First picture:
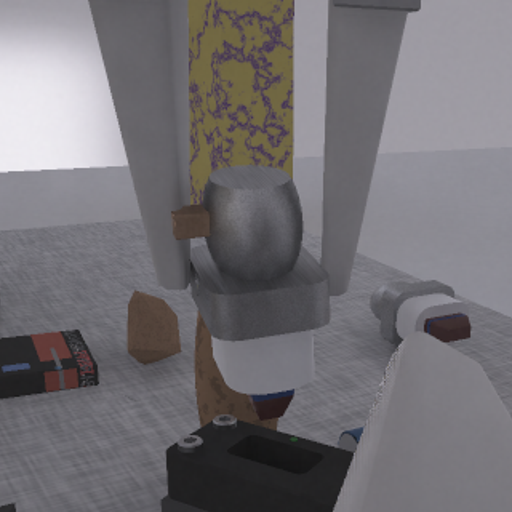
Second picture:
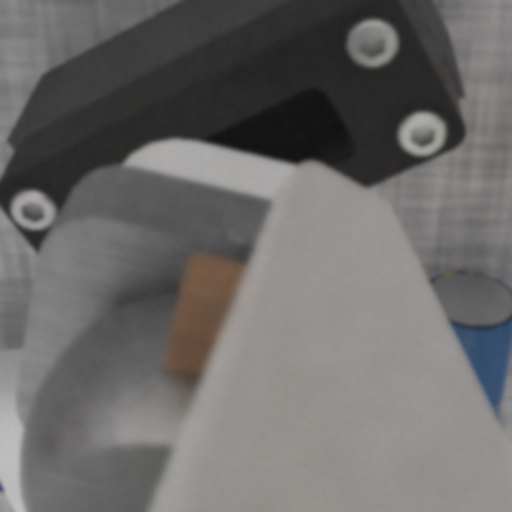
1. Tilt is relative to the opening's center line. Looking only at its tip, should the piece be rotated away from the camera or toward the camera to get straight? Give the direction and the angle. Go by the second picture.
Toward the camera, 4.4°
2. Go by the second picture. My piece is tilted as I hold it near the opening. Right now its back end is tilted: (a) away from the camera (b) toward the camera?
b
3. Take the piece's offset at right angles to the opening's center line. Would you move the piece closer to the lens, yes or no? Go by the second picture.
No
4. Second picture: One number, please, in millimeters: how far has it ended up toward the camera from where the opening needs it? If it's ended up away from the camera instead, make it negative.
+3 mm
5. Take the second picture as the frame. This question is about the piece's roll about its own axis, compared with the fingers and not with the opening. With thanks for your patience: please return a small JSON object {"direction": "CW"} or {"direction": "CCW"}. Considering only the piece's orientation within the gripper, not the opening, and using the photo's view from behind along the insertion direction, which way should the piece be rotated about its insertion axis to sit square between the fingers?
{"direction": "CW"}
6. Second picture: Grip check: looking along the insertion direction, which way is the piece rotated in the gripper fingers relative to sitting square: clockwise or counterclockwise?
Counterclockwise
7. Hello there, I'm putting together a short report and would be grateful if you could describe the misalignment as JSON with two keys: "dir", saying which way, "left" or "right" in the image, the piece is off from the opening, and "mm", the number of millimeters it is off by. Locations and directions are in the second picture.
{"dir": "left", "mm": 1}
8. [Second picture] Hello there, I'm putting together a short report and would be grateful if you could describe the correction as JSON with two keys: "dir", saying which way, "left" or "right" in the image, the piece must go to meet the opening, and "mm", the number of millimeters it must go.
{"dir": "right", "mm": 1}
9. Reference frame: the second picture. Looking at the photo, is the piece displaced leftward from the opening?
Yes
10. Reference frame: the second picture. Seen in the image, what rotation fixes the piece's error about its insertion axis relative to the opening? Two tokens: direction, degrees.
anticlockwise 42.0
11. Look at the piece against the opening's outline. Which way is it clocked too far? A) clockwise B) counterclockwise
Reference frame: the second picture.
A
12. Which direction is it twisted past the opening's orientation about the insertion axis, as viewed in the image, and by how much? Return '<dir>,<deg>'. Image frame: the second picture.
clockwise,42.0
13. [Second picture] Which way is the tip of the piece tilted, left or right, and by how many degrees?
Right, 2.9 degrees
